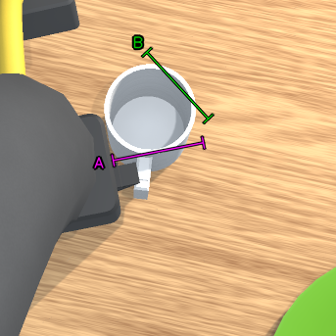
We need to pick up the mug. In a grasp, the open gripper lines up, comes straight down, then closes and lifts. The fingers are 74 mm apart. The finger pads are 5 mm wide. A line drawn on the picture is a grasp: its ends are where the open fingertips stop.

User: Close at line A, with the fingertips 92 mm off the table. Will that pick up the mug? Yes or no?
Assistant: No
